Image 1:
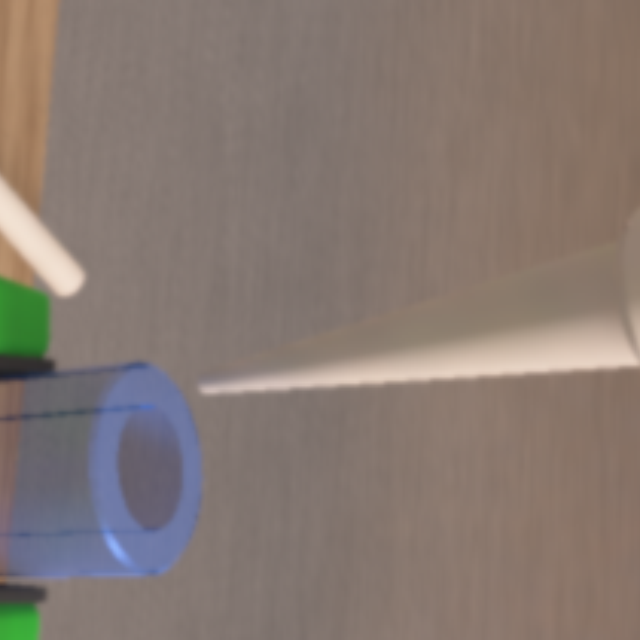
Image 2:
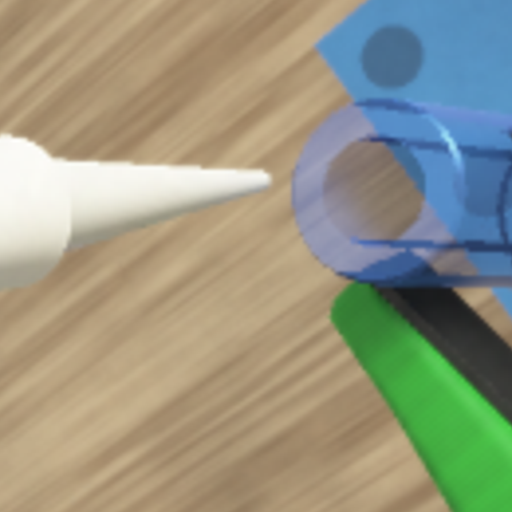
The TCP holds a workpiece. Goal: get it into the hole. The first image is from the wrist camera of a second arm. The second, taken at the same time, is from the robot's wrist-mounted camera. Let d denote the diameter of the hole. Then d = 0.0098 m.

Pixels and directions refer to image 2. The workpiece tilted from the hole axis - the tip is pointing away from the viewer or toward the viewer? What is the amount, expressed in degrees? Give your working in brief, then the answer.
Tip at (262, 181)
30 mm back along its center line: (63, 205)
If it were straight, that would be at (58, 164)
The difference has a component of 7.6 px toward the viewer
At about 9.83 px/mm, that's 7.6 / 9.83 = 0.8 mm
Its back end leans asin(0.8 / 30) = 2° that way, so its tip points away from the viewer
=> Away, 2 deg
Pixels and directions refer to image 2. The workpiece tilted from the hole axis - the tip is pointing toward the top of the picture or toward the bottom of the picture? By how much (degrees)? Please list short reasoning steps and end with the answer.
Tip at (262, 181)
30 mm back along its center line: (63, 205)
If it were straight, that would be at (58, 164)
The difference has a component of 40.2 px toward the bottom of the picture
At about 12.02 px/mm, that's 40.2 / 12.02 = 3.3 mm
Its back end leans asin(3.3 / 30) = 6° that way, so its tip points toward the top of the picture
=> Up, 6 deg
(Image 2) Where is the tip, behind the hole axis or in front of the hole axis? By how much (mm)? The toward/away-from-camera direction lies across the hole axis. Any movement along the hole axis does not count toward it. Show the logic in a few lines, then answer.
Image 2: tip at (262, 181), hole at (373, 191)
Image 1: tip at (203, 382), hole at (151, 467)
Let g be the gap along the axis, d the offset away from image 2's camera, and s the offset downward in image 2
s ≈ -0.1 mm
In image 2 it looks 9.6 mm out along the axis: 0.5 g + 0.87 d = 9.6
In image 1 it looks 4.7 mm out along the axis: 0.86 g + 0.41 d - 0.32 s = 4.7
Solving: g = 0.2 mm, d = 10.9 mm
=> Behind, 10.9 mm
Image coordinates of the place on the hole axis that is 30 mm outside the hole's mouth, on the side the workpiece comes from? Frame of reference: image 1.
(534, 444)
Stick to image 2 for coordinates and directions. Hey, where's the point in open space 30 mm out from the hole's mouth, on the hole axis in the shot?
(172, 174)
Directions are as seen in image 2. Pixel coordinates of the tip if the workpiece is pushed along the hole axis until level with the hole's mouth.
(263, 181)
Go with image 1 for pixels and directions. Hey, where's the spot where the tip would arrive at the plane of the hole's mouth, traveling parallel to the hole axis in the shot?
(201, 382)
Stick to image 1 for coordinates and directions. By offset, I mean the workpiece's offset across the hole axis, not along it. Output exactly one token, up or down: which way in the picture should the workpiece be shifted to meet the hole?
down
